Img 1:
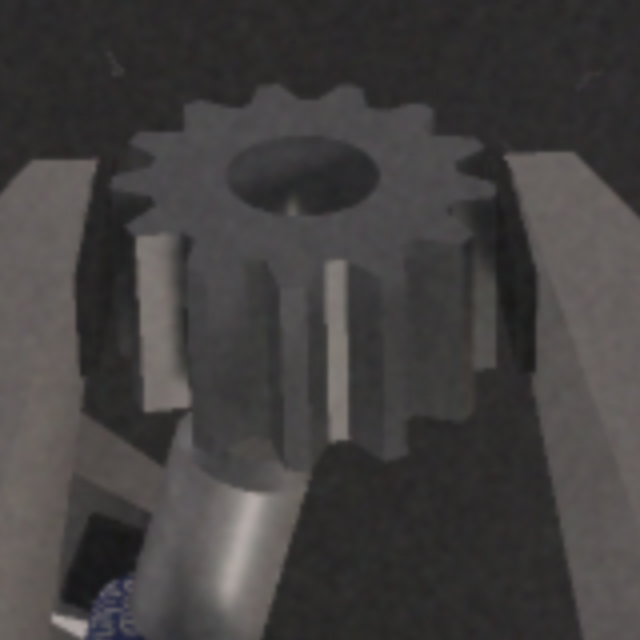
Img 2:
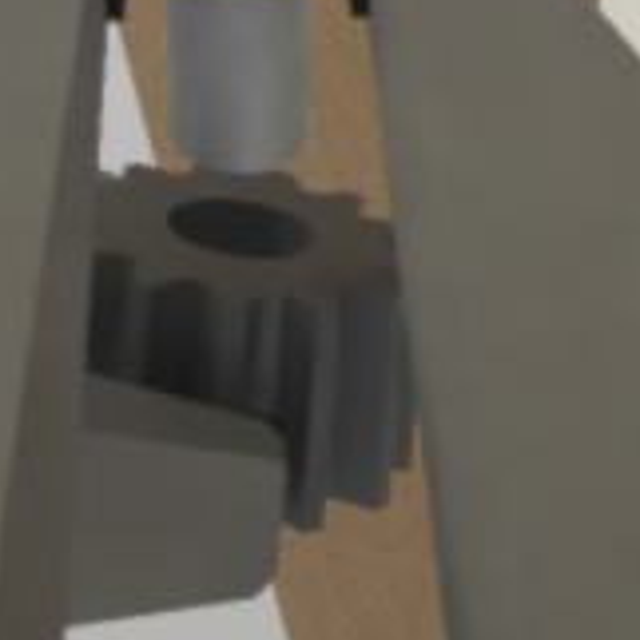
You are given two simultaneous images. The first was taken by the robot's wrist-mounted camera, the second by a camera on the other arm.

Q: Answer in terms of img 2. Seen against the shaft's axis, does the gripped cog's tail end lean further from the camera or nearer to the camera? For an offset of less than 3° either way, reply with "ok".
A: nearer

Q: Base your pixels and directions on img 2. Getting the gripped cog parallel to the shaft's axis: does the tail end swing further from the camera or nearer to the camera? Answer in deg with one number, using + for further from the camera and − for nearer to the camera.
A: 17

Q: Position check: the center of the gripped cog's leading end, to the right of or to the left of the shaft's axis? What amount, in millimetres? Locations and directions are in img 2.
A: 0.2 mm left

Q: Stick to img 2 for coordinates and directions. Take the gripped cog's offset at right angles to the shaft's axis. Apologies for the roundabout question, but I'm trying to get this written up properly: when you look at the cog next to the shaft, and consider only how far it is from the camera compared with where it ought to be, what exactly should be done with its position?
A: Move it closer to the camera

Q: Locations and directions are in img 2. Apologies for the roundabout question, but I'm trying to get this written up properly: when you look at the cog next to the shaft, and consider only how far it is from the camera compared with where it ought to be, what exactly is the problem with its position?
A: It's too far from the camera

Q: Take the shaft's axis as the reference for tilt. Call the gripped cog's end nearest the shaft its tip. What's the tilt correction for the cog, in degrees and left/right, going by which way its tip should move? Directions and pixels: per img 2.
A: 7° left

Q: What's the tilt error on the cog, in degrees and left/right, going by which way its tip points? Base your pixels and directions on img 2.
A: 7° right

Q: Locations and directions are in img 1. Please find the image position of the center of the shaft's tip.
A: [249, 430]

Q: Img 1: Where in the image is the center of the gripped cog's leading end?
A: [306, 340]

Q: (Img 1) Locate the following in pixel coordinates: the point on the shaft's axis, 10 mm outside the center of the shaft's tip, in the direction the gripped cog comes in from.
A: [276, 337]

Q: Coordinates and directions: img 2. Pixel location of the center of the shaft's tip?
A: [240, 146]

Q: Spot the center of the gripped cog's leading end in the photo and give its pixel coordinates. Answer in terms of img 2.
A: [240, 227]

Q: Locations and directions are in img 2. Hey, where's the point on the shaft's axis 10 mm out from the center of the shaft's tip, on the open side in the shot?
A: [242, 241]

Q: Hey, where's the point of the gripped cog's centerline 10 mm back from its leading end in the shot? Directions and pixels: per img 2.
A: [230, 336]

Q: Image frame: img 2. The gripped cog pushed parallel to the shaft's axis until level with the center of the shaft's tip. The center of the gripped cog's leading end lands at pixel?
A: [237, 127]

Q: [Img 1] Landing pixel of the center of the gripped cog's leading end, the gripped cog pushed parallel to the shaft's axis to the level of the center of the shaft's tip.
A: [277, 439]

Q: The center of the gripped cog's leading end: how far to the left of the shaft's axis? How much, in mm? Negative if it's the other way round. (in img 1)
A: -2.8

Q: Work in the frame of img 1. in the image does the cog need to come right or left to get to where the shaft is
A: left
